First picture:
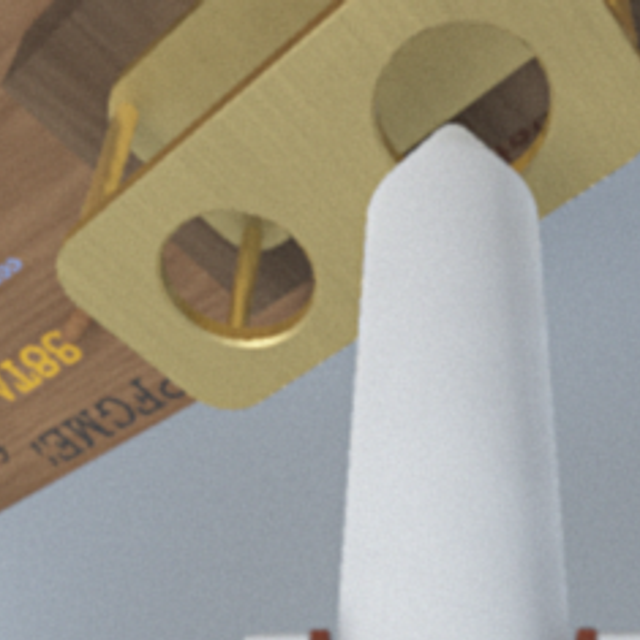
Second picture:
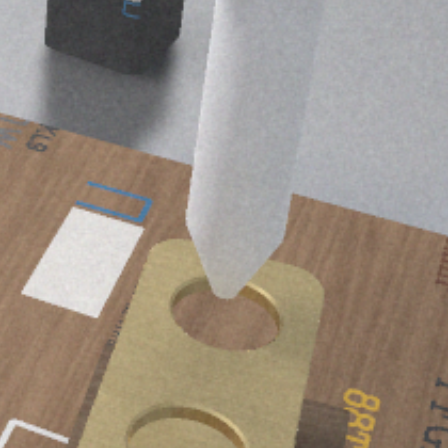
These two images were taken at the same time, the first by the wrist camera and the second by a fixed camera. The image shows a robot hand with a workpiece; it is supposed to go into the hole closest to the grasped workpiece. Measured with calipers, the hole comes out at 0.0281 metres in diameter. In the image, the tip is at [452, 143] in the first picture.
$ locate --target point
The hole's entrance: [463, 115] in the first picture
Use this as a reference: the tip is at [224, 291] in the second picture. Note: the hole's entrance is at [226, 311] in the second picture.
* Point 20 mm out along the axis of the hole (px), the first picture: [464, 187]
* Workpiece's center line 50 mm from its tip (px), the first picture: [452, 356]
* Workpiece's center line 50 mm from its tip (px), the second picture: [248, 136]
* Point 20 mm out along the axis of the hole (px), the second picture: [235, 253]
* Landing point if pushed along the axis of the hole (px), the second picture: [220, 314]
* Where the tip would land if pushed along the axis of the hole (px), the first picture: [452, 115]
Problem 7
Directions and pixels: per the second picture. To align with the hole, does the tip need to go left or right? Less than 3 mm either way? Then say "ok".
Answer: ok
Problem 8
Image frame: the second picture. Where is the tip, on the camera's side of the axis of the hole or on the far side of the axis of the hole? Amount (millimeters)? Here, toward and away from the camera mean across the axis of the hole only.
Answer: Camera's side, 1 mm
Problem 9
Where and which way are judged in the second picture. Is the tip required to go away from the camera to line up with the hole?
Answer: Yes
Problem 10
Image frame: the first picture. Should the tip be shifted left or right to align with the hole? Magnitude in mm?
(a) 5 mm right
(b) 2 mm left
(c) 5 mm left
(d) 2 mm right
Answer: d
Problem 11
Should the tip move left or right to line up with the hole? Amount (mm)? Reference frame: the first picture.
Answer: Right, 2 mm
